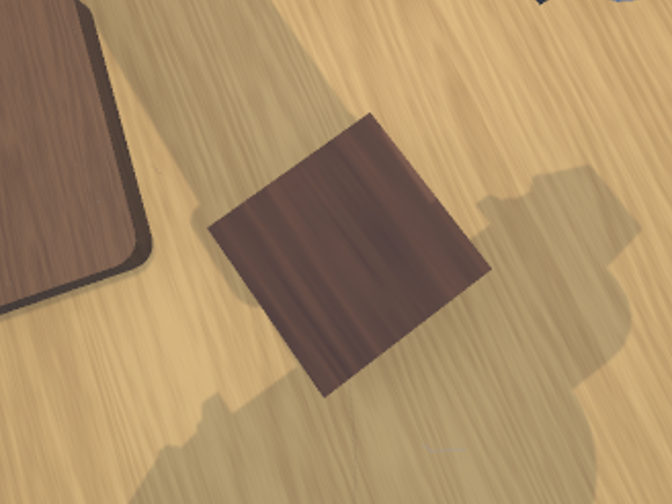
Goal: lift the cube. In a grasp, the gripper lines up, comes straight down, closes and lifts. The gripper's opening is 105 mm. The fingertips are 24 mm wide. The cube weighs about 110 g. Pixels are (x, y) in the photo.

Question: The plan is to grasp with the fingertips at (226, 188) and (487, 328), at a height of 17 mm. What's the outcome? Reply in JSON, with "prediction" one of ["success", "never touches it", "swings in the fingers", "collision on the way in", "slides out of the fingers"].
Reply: {"prediction": "success"}
